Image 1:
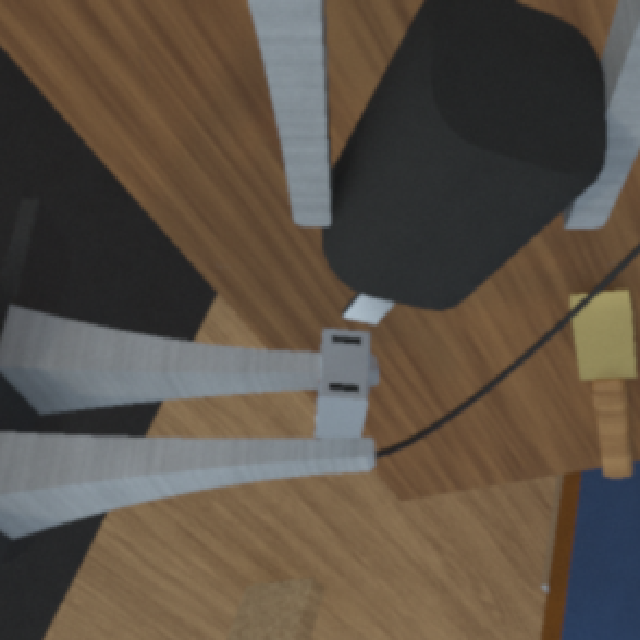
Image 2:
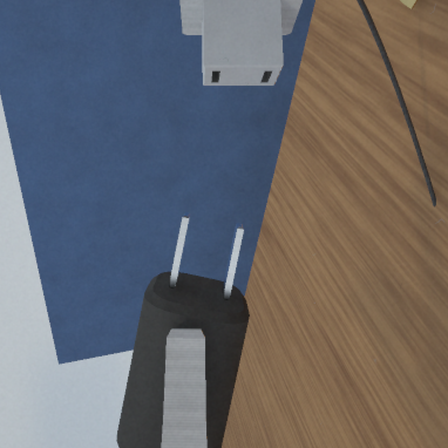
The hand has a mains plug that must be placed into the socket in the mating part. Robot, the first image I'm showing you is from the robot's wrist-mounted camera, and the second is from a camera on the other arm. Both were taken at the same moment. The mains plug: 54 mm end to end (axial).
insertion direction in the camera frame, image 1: [-0.09, 0.38, 0.92]
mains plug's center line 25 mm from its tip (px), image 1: [418, 212]
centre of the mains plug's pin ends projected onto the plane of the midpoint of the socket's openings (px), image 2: [212, 77]

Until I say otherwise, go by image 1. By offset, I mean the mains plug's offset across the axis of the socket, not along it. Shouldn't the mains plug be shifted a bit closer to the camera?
No

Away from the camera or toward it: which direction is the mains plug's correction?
Away from the camera.
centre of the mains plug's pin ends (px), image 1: [360, 285]
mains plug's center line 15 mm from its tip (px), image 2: [200, 281]
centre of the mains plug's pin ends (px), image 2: [213, 219]
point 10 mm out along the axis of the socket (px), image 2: [241, 114]
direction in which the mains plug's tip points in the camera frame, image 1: [-0.34, 0.16, 0.93]
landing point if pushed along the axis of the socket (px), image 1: [344, 391]

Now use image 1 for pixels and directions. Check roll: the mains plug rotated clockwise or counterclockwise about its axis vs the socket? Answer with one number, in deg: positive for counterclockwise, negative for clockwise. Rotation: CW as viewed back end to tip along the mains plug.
+1
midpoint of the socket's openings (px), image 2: [241, 76]
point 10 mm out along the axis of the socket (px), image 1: [349, 337]

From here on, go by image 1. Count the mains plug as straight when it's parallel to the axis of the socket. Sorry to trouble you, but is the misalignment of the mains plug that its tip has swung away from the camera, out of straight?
Yes

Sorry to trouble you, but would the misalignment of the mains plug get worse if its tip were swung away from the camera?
Yes

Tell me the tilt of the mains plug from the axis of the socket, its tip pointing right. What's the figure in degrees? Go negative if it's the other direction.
-16

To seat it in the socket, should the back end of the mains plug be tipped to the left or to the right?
left
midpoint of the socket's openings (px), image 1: [345, 363]
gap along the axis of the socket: 36 mm

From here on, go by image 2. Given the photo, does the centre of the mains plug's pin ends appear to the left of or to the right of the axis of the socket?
left

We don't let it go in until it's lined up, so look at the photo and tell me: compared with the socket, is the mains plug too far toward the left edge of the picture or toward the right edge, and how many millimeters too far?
Toward the left edge, 7 mm
